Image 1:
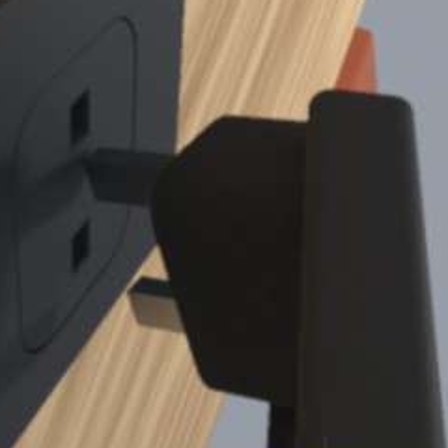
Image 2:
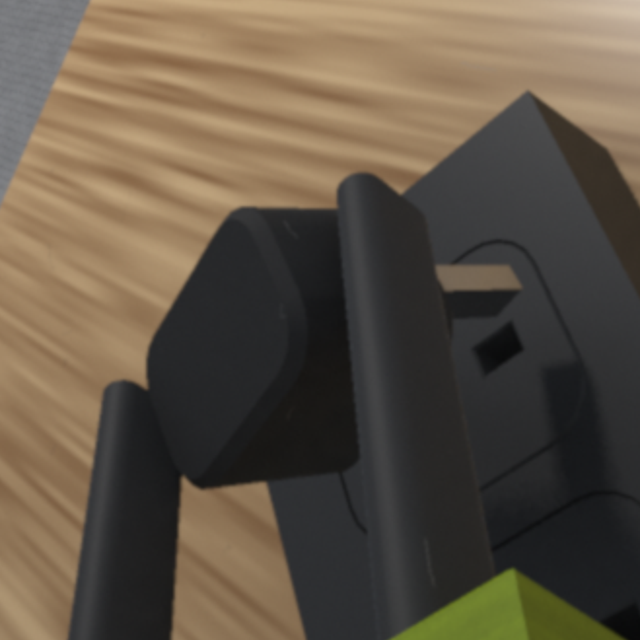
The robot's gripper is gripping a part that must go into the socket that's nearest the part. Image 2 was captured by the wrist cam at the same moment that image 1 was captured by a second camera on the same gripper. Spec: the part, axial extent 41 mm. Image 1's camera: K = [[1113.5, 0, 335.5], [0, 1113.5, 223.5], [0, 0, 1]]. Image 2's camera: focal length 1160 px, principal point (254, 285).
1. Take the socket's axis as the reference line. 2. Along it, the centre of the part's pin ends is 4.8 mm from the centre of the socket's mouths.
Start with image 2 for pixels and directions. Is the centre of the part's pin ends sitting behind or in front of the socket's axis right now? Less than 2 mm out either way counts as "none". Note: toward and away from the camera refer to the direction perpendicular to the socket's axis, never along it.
In front
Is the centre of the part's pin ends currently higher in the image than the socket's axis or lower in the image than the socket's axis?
Higher
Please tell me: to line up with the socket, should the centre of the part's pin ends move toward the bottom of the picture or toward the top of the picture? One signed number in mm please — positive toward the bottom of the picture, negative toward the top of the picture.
8.0
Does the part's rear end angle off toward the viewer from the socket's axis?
No
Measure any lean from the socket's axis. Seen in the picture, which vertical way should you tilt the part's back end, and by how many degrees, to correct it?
Up, 21°
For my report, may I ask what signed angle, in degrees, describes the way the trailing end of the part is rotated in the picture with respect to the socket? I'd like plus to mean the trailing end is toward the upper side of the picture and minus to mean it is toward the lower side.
-21°
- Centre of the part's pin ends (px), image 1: (116, 238)
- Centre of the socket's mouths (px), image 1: (80, 187)
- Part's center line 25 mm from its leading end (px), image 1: (264, 261)
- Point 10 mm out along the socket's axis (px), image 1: (147, 207)
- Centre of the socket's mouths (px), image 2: (439, 389)
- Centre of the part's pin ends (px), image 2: (462, 339)
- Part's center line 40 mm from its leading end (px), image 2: (219, 352)
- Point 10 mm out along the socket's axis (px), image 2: (396, 372)
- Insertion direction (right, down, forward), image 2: [0.71, 0.31, 0.63]
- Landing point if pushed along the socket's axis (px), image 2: (481, 348)
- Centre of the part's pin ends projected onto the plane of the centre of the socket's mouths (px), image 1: (86, 229)
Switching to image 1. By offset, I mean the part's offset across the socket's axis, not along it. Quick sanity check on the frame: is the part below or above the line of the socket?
Below
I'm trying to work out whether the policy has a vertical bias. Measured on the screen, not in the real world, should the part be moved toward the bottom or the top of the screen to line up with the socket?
Top
